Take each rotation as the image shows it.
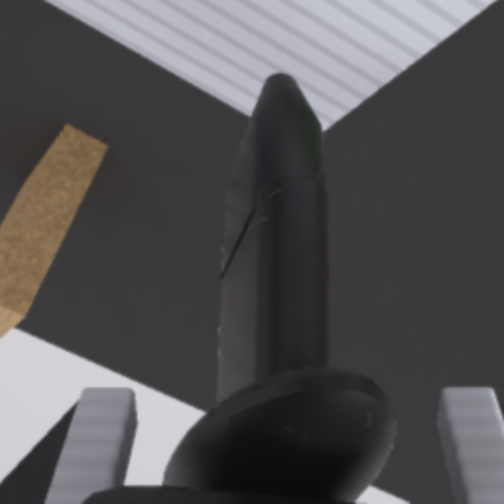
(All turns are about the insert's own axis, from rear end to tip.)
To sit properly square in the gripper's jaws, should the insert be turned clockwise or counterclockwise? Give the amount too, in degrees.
counterclockwise, 17°
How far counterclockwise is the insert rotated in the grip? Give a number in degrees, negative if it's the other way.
-17
